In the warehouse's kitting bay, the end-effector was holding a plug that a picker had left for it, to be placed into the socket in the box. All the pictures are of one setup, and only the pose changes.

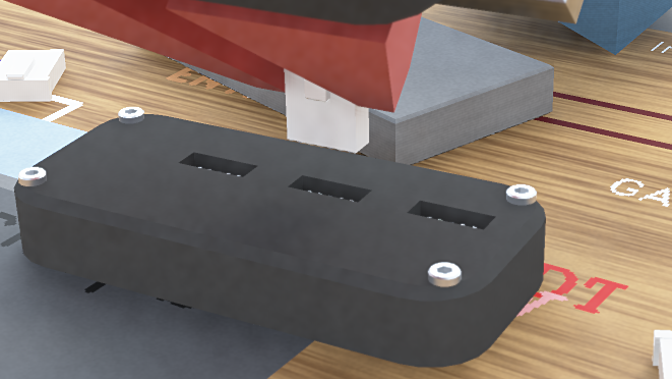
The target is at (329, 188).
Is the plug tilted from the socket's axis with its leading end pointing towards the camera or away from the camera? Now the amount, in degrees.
0 deg
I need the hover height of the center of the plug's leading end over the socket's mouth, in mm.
9 mm

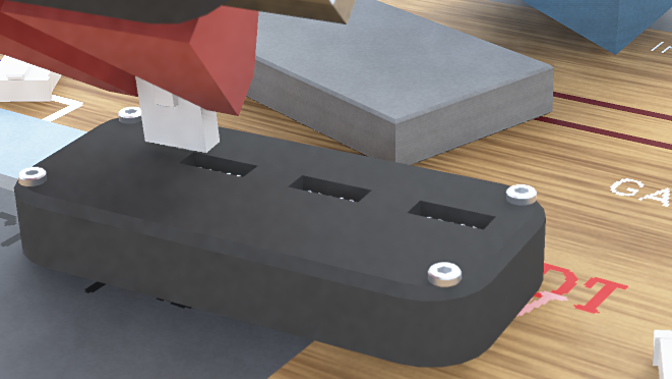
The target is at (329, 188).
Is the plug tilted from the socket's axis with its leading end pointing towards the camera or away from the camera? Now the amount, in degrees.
away, 3 deg
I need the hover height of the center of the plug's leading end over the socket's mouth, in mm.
2 mm

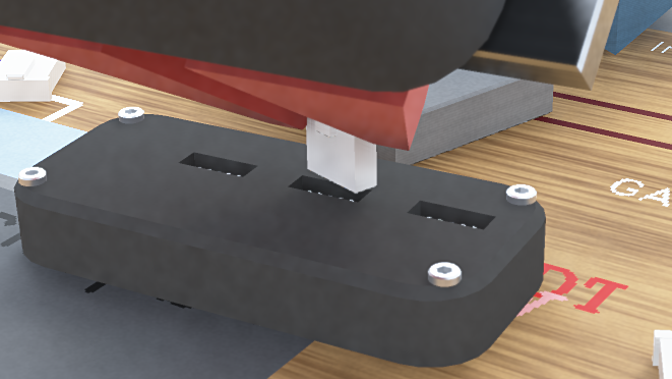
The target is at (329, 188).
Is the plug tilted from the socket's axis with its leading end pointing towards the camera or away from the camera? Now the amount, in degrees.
towards, 2 deg
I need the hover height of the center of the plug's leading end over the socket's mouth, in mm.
2 mm

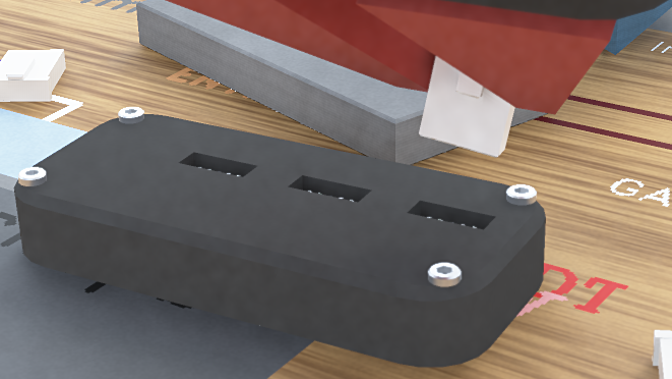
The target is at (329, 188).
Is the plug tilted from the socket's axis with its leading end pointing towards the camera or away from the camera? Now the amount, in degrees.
towards, 6 deg
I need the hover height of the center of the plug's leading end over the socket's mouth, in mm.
13 mm

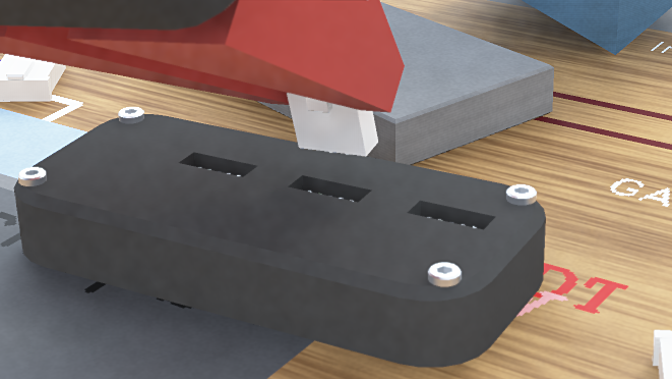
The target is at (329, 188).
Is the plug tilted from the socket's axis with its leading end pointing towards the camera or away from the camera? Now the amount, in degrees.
away, 6 deg
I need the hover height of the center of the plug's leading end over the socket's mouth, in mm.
6 mm

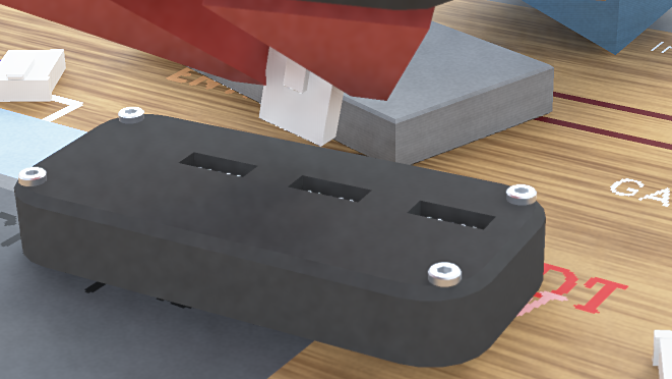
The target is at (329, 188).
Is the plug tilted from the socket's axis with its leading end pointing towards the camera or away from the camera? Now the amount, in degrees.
away, 6 deg
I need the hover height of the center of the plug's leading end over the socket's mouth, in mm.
7 mm
